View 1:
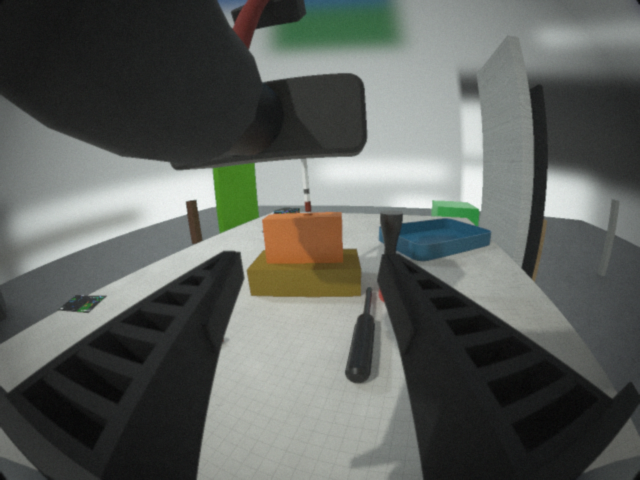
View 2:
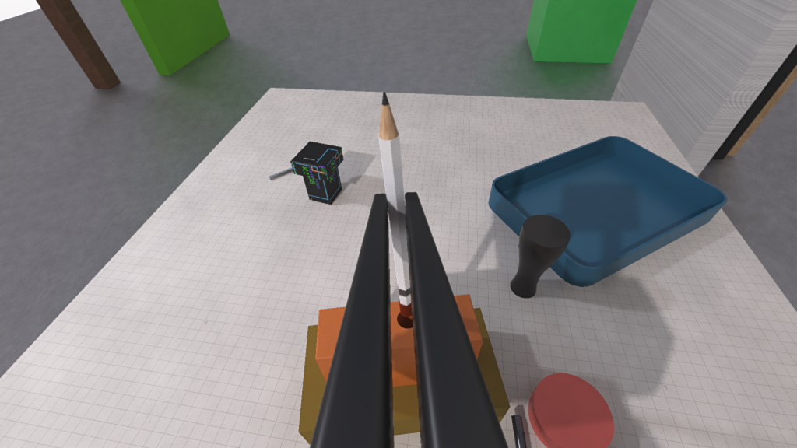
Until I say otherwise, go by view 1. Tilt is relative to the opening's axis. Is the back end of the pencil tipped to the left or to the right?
left
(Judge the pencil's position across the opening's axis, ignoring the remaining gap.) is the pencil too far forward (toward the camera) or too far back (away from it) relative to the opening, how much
too far back, 3 mm
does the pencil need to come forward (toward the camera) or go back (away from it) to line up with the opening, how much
forward, 3 mm
